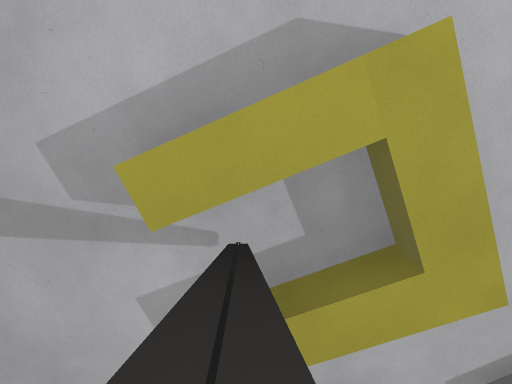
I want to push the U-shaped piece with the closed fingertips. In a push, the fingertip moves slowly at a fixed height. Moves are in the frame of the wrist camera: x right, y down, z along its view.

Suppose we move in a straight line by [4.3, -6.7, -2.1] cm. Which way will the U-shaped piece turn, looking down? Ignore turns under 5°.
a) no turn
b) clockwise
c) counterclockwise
b

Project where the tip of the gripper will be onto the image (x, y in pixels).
[358, 72]

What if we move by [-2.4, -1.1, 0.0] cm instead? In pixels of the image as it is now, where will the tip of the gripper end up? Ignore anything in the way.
[182, 224]

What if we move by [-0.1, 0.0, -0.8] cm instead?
[233, 253]

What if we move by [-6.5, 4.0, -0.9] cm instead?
[71, 355]

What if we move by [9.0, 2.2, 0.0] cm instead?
[449, 302]
